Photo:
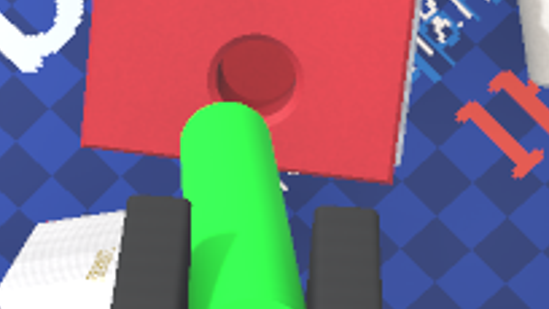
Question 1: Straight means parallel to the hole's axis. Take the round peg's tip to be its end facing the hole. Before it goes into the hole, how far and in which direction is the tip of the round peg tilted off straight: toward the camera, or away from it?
4.9° toward the camera
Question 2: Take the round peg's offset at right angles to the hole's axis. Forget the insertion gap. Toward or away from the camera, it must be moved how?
Toward the camera
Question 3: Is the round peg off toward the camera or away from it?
away
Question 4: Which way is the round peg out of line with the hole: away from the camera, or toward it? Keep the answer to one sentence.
It is out of line away from the camera.
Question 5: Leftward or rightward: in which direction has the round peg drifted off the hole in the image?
Leftward
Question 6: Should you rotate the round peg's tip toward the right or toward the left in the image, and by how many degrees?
Toward the right, 9.2°
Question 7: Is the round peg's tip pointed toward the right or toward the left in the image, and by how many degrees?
Toward the left, 9.2°
